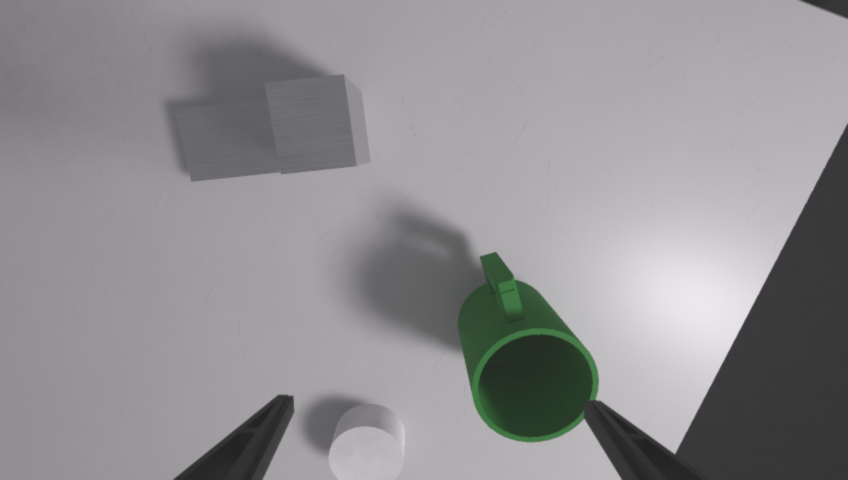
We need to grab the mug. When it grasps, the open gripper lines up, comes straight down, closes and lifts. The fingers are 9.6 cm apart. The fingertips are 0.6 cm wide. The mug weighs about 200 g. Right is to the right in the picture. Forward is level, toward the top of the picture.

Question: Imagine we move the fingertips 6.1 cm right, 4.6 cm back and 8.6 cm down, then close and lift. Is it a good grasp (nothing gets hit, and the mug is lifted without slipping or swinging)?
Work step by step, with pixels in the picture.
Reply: Open fingertips: (455, 381) and (624, 384)
Their height above the table: 9.0 cm
Way in: clear.
Between the pads: nothing. They close 0.3 cm short of it.
Answer: No.

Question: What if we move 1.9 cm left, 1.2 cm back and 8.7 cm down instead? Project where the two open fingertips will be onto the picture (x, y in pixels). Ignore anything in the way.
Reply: (309, 325) and (484, 329)
